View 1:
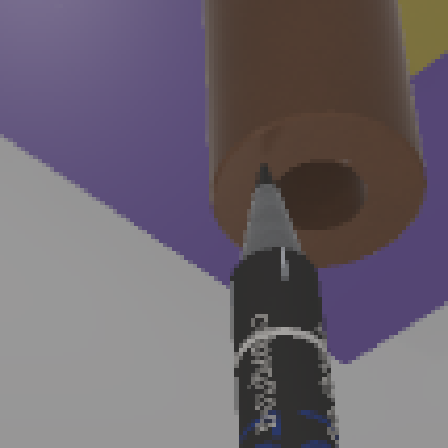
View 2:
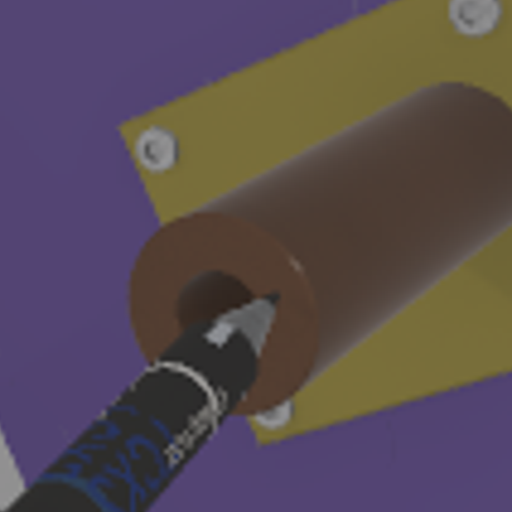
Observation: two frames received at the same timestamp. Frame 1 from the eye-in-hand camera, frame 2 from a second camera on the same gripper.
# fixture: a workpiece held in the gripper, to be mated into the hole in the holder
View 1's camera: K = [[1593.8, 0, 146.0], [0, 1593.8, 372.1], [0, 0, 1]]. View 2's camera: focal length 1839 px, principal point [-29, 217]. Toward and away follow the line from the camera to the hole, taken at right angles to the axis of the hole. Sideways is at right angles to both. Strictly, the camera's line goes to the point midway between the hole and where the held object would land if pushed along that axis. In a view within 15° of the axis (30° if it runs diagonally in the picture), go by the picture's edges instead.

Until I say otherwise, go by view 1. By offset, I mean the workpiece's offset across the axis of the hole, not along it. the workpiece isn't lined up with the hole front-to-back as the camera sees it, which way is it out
forward, toward the camera
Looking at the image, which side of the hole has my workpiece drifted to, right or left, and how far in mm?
Left, 5.1 mm
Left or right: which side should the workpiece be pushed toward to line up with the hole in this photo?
right
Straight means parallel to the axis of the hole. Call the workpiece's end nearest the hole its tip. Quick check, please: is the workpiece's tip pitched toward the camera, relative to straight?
No
